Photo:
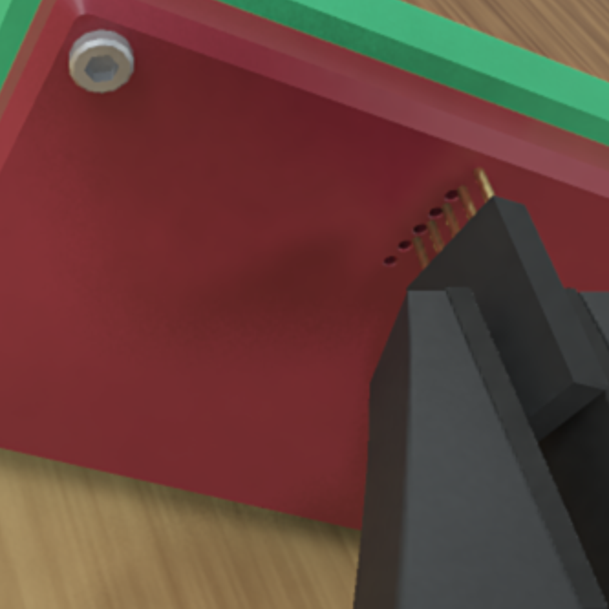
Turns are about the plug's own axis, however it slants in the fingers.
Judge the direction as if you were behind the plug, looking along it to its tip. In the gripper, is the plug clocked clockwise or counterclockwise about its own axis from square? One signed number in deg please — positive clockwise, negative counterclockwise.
18
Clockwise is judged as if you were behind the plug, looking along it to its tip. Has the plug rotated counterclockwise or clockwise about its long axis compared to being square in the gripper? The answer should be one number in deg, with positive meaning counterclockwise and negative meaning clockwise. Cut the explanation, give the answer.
-18
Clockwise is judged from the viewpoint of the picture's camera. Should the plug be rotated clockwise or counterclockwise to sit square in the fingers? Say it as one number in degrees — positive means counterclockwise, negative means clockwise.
18
